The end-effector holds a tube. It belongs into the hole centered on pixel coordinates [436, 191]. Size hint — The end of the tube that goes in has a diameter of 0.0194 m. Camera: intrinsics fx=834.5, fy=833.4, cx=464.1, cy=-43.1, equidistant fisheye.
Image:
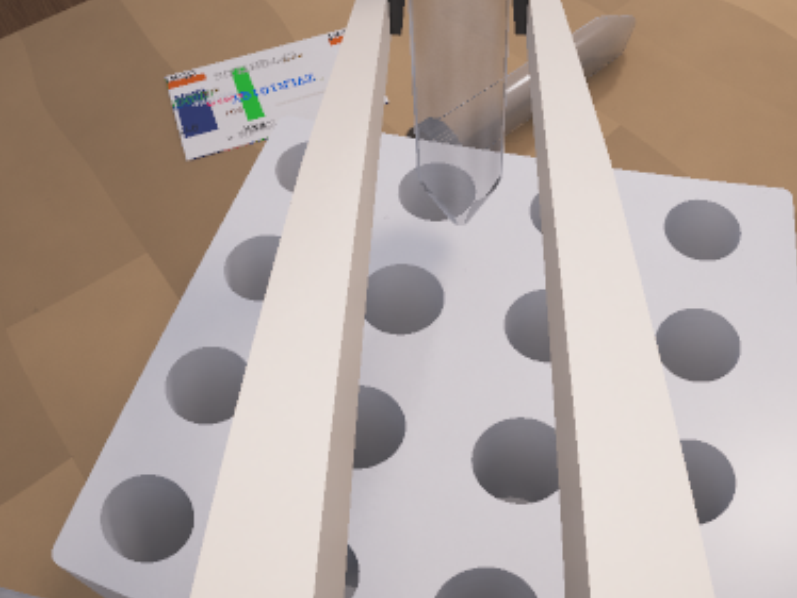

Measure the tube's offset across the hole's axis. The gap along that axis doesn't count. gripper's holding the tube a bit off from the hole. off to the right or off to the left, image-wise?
to the right

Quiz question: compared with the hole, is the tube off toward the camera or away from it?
Toward it

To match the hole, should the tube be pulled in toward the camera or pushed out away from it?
Pushed out

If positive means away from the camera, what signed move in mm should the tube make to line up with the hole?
+17 mm
